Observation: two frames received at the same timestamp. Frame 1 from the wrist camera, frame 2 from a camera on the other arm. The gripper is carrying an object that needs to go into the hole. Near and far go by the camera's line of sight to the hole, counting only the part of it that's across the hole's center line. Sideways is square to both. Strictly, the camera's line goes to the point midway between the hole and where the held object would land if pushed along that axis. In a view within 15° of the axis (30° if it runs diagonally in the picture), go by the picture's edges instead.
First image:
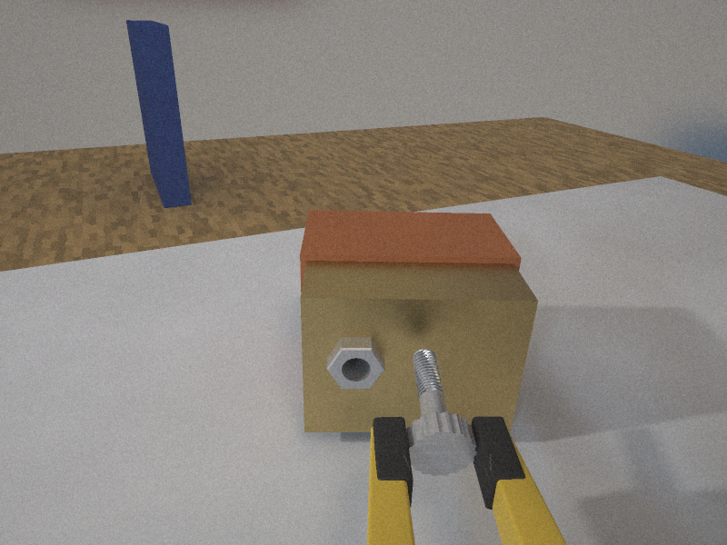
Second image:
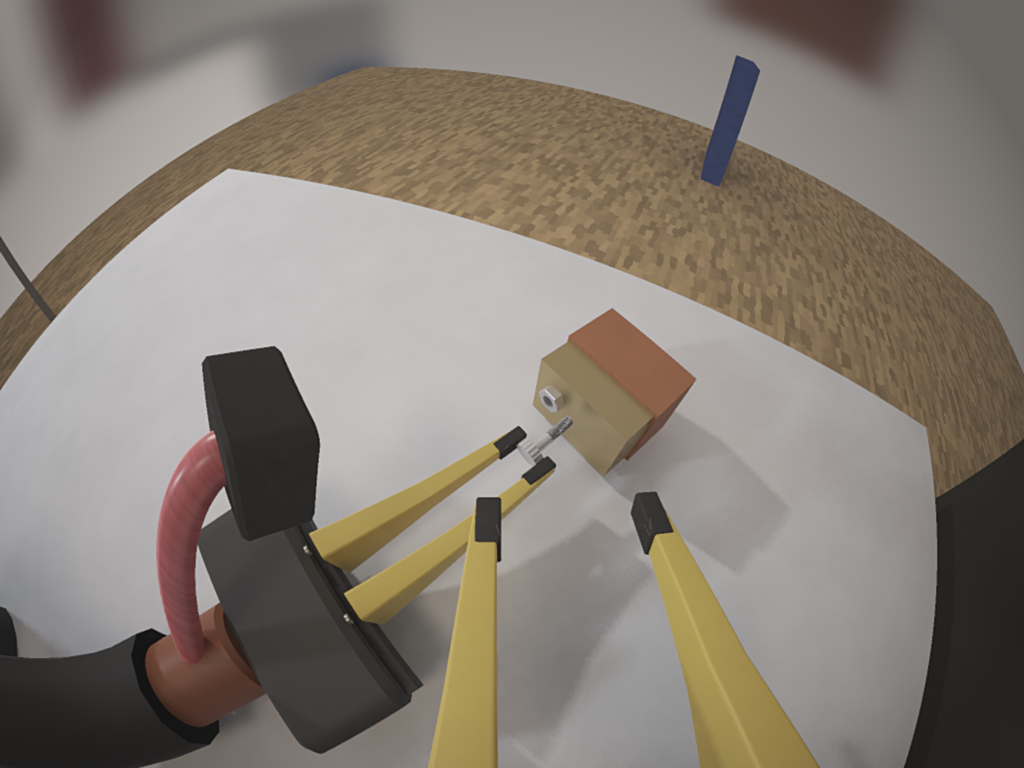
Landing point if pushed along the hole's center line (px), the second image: (571, 418)
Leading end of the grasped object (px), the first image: (424, 356)
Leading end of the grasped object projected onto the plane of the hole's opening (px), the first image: (423, 353)
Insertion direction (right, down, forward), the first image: [-0.03, -0.45, 0.89]
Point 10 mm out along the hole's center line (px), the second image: (533, 411)
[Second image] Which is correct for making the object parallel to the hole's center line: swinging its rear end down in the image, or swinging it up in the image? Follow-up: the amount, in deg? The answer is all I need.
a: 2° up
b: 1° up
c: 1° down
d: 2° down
a
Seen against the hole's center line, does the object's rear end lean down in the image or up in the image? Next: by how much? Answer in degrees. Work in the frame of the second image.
Down, 2°
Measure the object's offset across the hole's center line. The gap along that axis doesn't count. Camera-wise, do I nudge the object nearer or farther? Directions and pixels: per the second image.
farther
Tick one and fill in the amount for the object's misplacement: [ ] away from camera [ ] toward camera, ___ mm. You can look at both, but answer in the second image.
Toward camera, 10.5 mm
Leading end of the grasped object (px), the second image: (569, 420)
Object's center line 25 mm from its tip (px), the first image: (439, 438)
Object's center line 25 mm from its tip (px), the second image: (532, 451)
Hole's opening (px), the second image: (547, 401)
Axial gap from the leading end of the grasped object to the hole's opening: 1.4 mm
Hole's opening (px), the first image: (356, 369)
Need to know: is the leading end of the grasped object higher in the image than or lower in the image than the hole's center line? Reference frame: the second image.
Lower
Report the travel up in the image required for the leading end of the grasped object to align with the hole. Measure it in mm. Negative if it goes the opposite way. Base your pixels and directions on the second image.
14.3
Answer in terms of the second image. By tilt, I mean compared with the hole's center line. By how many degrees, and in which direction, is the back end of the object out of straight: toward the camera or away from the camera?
6°, away from the camera
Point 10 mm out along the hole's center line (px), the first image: (356, 395)
